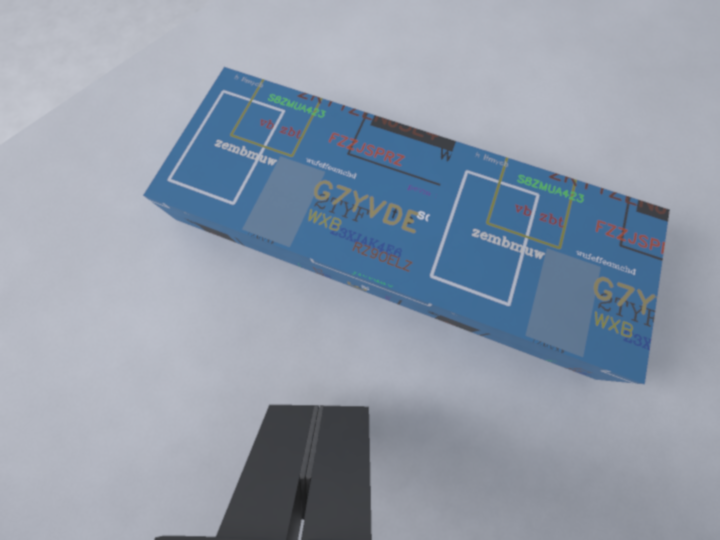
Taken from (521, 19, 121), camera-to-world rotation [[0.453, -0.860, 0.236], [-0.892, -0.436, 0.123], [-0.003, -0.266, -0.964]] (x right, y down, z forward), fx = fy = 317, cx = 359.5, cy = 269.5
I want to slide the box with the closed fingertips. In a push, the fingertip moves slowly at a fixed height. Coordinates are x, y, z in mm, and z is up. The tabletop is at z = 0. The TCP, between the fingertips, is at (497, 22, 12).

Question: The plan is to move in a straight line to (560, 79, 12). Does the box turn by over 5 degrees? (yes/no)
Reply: yes

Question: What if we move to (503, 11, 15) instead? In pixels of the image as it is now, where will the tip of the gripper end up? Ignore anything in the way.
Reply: (360, 422)

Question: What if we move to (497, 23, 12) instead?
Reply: (315, 420)

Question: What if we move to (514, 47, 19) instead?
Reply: (273, 334)
